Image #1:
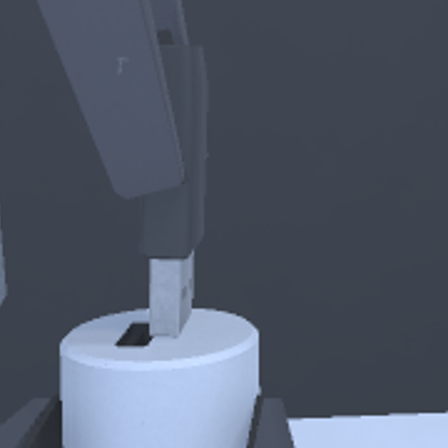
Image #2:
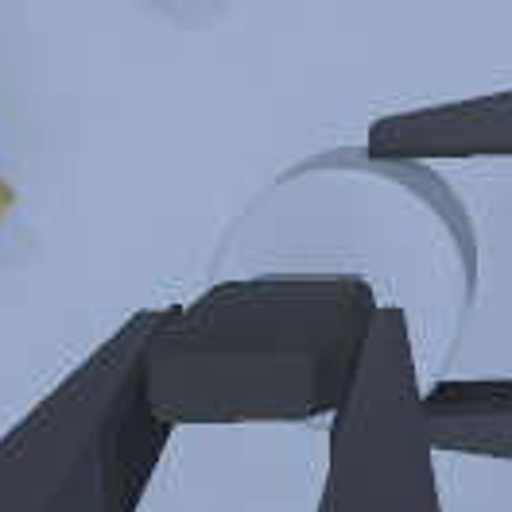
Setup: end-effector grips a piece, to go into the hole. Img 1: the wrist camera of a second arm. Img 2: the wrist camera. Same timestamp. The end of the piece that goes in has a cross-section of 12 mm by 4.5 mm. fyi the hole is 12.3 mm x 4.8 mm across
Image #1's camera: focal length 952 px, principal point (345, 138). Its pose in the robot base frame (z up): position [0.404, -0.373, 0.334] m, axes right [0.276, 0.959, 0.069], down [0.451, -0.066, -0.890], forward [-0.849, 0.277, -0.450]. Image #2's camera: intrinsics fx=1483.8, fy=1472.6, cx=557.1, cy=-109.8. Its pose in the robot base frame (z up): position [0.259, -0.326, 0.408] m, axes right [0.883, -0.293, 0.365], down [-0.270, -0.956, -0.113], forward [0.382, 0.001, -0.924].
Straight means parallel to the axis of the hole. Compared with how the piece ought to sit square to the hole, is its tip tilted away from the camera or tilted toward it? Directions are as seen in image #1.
Away from the camera
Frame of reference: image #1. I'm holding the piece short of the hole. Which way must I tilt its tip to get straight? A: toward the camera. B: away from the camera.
A
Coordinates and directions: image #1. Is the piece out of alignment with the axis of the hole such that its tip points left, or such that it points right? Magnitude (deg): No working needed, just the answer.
Left, 2 deg
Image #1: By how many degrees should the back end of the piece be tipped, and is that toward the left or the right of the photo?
2°, toward the left.
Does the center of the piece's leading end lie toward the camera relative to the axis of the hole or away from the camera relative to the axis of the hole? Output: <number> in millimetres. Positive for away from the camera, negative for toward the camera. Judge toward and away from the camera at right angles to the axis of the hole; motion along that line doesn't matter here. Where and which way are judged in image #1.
2.9
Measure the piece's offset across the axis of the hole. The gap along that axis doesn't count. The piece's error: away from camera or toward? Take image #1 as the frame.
Away from the camera.
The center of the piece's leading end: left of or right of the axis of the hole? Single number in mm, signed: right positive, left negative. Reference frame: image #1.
4.7
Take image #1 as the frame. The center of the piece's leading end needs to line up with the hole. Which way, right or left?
Left
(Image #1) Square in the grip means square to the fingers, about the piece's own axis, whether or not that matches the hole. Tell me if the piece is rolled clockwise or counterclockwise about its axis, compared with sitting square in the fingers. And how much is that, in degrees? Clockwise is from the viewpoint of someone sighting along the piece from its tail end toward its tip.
0 deg
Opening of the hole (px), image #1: (139, 333)
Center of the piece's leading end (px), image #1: (171, 324)
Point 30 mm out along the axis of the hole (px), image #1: (135, 132)
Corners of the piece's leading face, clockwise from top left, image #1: (163, 311), (192, 313), (179, 337), (148, 336)
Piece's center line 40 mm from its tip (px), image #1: (177, 61)
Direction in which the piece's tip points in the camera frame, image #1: [-0.05, 0.99, 0.11]
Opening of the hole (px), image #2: (343, 329)
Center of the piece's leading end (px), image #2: (308, 293)
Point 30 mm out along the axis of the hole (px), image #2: (294, 413)
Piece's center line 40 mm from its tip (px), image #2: (238, 381)
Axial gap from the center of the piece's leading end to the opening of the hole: 0.4 mm
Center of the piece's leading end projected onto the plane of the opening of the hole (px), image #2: (309, 293)
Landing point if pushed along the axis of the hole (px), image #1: (171, 326)
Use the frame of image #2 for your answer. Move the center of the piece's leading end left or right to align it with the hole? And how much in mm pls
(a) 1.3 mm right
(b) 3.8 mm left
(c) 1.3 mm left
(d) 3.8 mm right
d
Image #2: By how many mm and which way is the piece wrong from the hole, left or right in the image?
3.8 mm left
